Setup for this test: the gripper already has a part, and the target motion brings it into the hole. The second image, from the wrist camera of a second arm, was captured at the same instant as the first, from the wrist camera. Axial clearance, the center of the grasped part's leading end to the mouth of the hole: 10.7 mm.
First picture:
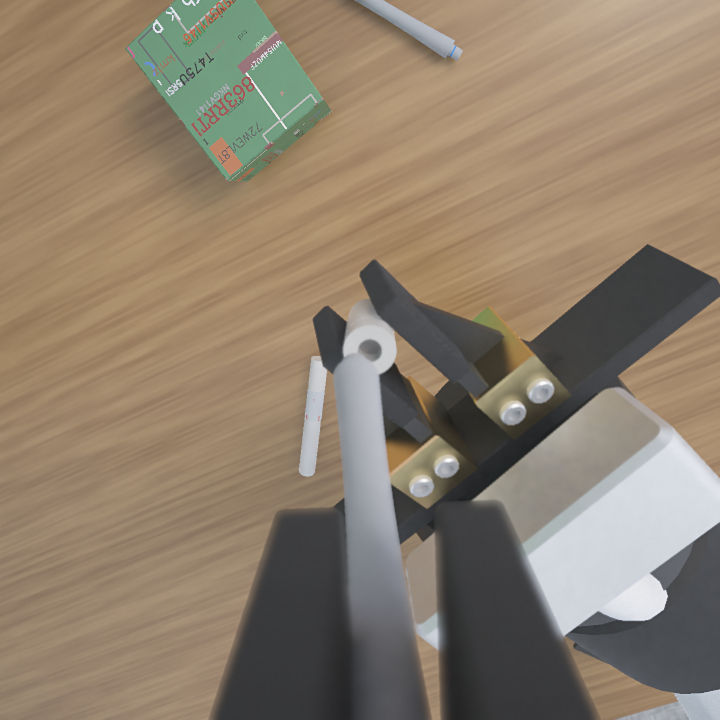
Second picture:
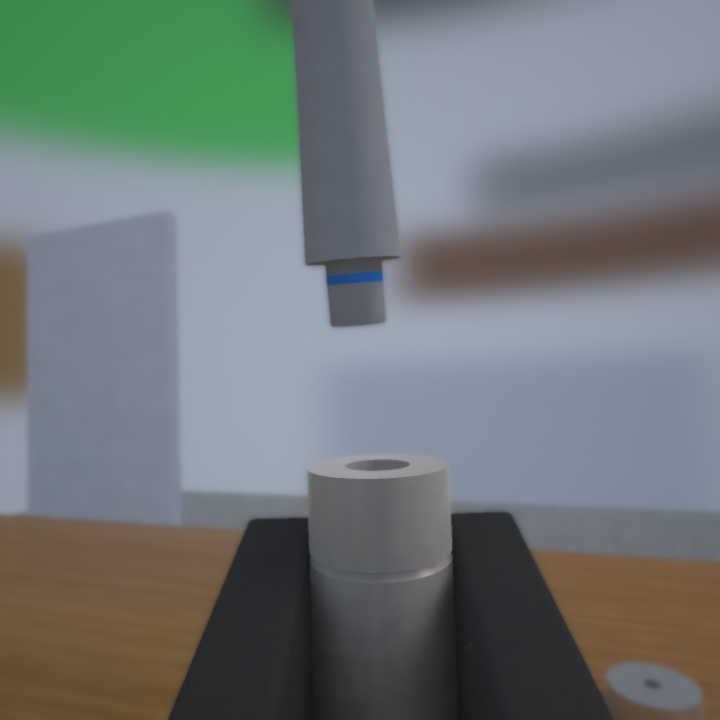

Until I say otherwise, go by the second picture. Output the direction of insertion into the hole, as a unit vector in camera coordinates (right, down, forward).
[0.03, 1.00, -0.03]

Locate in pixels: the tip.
(358,324)

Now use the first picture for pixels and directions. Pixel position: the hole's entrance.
(369,350)

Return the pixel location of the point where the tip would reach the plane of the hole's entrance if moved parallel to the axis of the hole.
(356,345)

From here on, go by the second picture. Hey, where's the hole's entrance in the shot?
(377,464)

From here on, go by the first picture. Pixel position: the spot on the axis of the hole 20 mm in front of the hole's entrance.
(369,390)

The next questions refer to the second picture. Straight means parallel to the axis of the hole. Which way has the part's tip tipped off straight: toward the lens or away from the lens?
Away from the lens, by 9°.

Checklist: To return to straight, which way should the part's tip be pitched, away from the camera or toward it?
The tip should be pitched 9° toward the camera.

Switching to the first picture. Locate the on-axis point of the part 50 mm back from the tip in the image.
(379,611)

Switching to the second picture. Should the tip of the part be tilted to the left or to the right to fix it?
The tip should be tilted to the left.

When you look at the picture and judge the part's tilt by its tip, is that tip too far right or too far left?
The tip is too far right.

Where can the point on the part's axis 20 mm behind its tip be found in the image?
(337,60)

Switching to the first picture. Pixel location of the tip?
(354,363)

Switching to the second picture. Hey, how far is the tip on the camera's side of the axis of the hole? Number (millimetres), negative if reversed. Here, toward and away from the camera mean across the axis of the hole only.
-2.8

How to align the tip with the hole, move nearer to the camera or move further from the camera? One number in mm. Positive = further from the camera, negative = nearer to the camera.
-2.8

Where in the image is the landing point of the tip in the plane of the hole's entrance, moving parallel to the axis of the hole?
(363,459)

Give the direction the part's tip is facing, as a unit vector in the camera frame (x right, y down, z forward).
[0.08, 0.99, 0.12]

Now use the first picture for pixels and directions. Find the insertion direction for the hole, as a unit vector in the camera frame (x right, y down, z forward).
[0.02, -0.33, 0.94]

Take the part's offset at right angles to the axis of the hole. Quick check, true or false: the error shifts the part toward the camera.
True
